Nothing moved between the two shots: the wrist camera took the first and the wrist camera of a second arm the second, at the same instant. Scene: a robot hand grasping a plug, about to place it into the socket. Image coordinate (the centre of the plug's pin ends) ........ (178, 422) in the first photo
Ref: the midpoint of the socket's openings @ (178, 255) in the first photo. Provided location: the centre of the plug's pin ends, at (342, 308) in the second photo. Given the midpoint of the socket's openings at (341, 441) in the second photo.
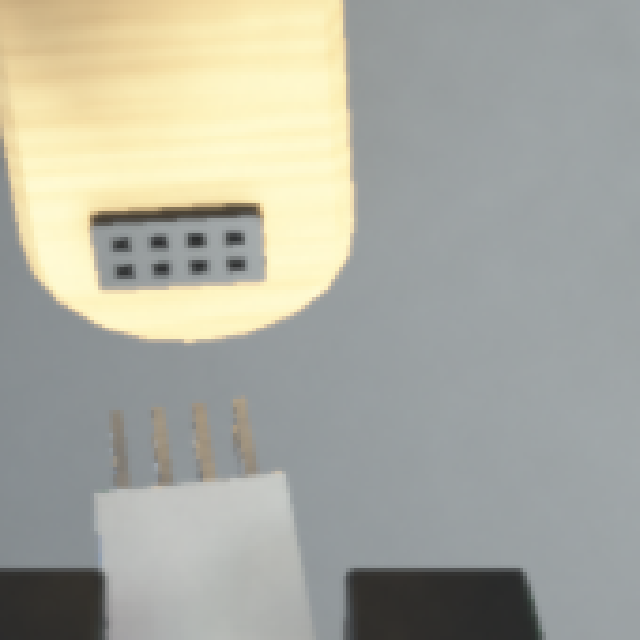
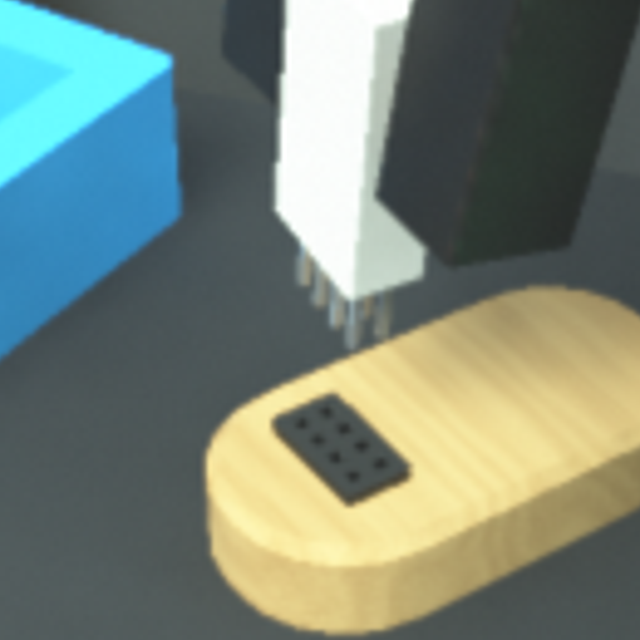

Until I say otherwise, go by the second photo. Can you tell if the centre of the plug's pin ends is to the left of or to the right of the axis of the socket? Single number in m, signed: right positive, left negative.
0.0001

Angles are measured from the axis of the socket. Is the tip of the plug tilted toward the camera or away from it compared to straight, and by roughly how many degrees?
Away from the camera, 6°

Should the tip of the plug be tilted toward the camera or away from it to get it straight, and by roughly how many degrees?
Toward the camera, 6°

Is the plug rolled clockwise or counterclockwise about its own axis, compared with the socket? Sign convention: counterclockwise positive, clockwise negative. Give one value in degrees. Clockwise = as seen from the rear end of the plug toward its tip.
-4

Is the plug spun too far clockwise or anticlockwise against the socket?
clockwise

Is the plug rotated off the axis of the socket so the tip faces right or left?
Left

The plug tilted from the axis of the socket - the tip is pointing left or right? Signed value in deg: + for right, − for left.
-4
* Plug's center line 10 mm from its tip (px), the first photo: (197, 562)
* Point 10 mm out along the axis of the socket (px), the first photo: (177, 374)
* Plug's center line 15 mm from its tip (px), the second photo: (355, 158)
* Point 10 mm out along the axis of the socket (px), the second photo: (340, 346)
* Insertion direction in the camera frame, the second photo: [0.03, 0.70, 0.72]
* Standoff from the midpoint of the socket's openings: 0.0138 m
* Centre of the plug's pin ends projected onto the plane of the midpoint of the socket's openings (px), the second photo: (342, 441)
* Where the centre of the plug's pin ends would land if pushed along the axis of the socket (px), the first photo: (179, 253)
